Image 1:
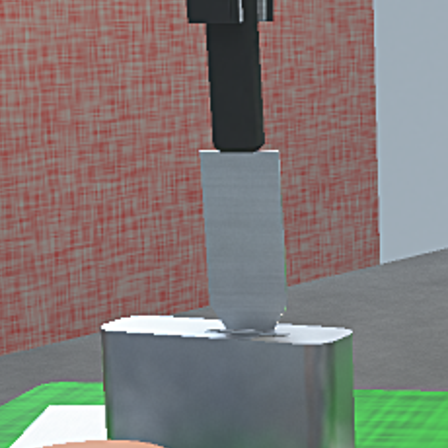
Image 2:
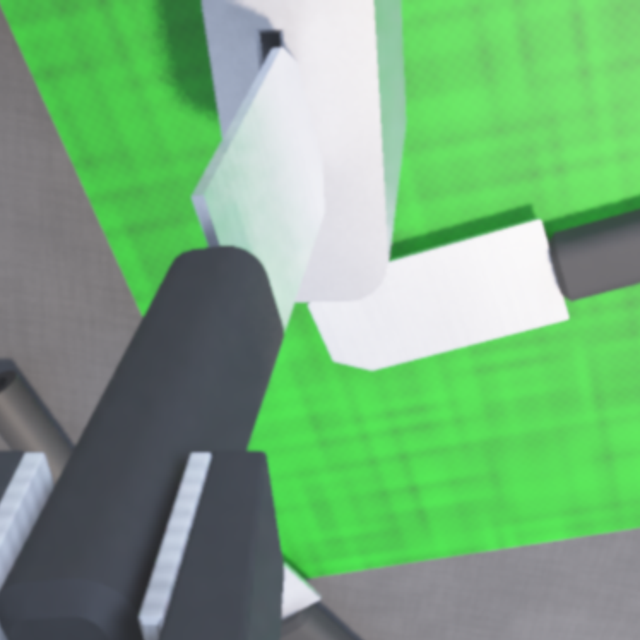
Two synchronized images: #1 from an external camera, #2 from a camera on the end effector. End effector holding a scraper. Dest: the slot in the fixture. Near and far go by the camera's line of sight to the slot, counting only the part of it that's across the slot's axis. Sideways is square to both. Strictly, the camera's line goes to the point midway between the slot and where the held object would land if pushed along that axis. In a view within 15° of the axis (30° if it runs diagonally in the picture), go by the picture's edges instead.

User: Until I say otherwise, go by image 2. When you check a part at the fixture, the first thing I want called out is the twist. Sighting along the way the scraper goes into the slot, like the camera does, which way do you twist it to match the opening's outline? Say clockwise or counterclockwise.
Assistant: clockwise
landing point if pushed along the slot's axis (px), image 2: [308, 113]
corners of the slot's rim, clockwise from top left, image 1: [206, 331], [211, 329], [288, 334], [283, 336]
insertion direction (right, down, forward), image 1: [0.01, 0.99, 0.16]
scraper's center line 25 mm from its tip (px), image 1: [245, 250]
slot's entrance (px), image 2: [279, 123]
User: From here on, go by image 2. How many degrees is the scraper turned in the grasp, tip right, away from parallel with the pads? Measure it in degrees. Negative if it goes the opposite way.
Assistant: 3
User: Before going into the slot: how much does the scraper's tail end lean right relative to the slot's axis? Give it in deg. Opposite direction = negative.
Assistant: -2
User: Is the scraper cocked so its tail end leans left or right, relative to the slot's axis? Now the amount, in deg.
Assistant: 2 degrees left
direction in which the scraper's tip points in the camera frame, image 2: [0.05, -0.65, 0.76]
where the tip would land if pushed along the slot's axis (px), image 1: [250, 329]
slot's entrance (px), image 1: [247, 333]
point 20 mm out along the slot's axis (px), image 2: [260, 177]
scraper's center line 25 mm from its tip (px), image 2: [279, 183]
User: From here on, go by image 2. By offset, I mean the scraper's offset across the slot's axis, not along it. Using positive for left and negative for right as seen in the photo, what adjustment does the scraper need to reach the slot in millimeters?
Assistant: +3.6 mm
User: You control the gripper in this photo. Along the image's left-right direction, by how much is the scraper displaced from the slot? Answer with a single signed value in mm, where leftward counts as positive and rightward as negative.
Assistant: -3.6 mm
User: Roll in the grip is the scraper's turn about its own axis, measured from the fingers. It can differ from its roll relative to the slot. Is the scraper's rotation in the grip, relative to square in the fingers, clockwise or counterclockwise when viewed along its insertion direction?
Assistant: Counterclockwise
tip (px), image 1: [250, 329]
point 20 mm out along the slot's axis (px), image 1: [244, 269]
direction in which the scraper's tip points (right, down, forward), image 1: [0.03, 0.98, 0.20]
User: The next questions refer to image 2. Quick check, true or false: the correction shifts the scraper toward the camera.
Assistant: False
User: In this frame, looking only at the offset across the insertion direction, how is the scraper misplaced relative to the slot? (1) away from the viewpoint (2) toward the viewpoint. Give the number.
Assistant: 2
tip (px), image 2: [308, 114]
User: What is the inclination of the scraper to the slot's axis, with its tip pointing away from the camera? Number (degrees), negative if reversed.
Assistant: -1
